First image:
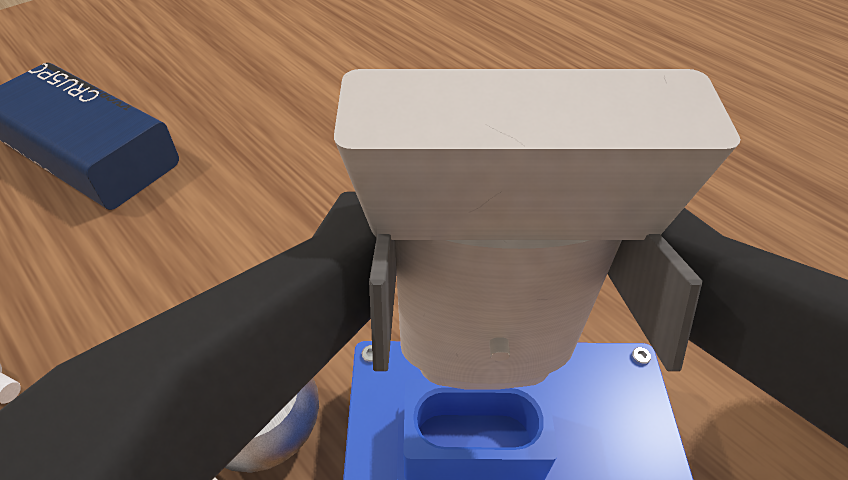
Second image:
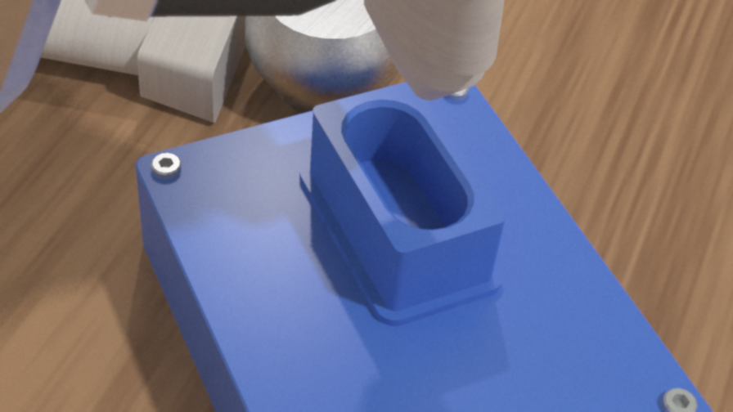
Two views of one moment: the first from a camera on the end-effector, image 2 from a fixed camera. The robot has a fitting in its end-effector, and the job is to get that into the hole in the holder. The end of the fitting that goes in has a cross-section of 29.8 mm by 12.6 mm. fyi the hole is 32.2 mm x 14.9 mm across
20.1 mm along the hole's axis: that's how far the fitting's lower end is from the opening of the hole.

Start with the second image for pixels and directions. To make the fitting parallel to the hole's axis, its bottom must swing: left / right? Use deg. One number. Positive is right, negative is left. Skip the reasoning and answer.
-2.0
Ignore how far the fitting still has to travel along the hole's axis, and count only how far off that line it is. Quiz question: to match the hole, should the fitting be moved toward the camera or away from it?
Toward it
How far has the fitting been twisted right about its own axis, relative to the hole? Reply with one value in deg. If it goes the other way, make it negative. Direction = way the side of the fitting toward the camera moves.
0.0
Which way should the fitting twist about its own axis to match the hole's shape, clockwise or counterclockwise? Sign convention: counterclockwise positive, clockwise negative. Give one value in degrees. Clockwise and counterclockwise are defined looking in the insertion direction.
0.0
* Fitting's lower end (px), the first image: [481, 378]
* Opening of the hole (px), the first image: [478, 417]
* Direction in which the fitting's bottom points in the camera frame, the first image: [0.00, 0.63, 0.78]
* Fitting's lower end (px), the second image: [419, 75]
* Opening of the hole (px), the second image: [406, 161]
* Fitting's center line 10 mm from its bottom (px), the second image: [423, 30]
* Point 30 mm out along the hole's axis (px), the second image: [423, 36]
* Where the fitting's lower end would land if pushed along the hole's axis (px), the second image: [407, 156]
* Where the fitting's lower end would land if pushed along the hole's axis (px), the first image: [474, 414]
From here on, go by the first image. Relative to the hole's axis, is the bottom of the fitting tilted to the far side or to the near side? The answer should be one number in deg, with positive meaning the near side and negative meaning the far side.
-1.9
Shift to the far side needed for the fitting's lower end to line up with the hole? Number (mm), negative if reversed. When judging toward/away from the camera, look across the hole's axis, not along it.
-1
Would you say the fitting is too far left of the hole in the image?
Yes
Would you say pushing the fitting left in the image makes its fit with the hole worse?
Yes
